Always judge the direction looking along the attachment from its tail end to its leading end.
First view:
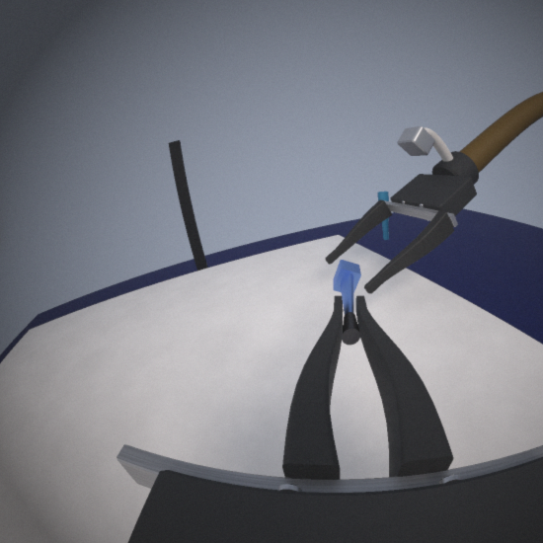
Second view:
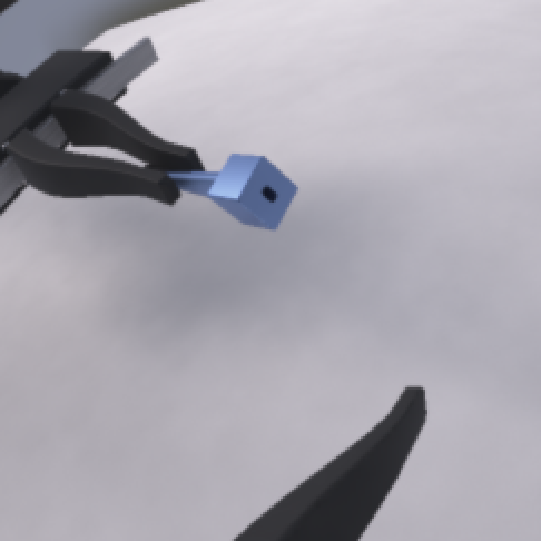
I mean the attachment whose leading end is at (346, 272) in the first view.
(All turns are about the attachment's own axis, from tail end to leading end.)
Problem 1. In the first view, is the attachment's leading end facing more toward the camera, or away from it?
away
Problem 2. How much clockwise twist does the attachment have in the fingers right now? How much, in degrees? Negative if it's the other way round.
18
